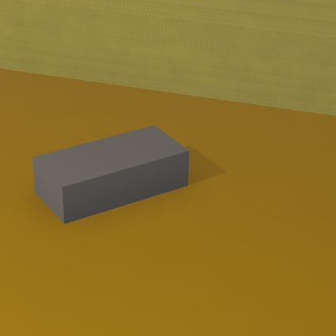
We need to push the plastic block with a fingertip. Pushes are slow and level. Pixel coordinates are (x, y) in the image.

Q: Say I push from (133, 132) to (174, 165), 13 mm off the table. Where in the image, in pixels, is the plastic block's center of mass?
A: (111, 171)

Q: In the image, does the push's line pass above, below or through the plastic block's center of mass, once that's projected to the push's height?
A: Above it

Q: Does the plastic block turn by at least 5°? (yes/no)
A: yes
